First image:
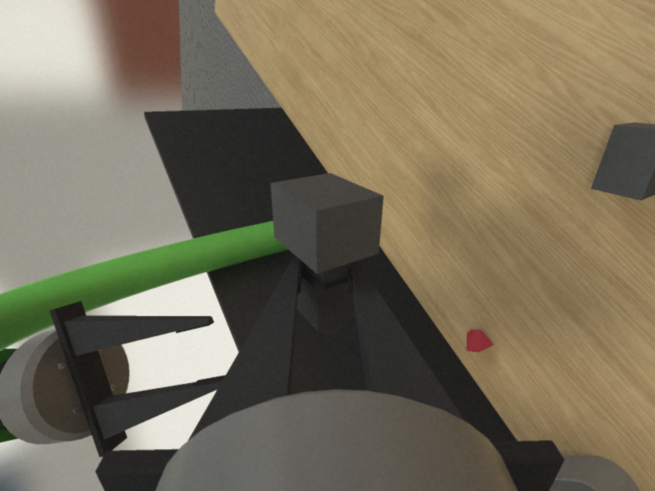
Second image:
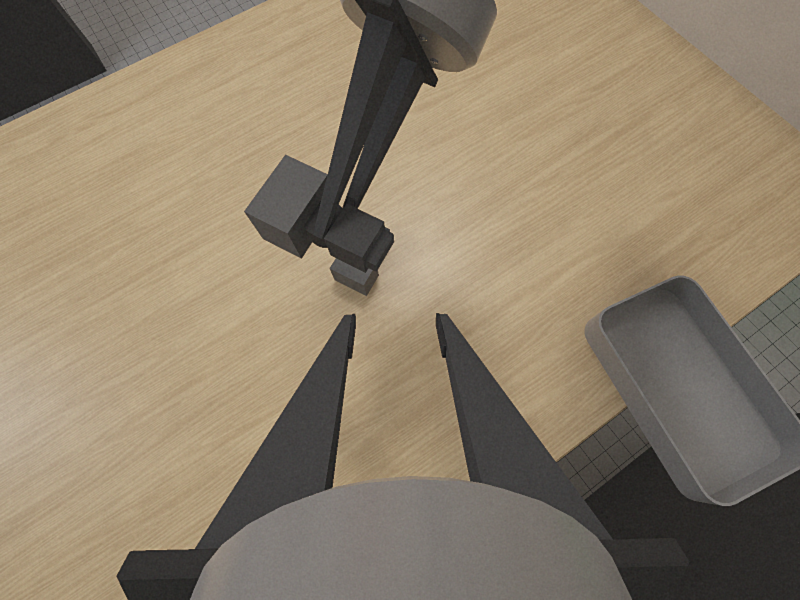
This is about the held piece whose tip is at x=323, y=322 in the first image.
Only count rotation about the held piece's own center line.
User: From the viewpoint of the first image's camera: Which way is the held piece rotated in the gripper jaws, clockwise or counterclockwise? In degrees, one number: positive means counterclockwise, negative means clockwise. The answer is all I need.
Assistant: 31.1

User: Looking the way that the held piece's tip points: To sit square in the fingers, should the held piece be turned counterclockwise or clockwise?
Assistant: Clockwise
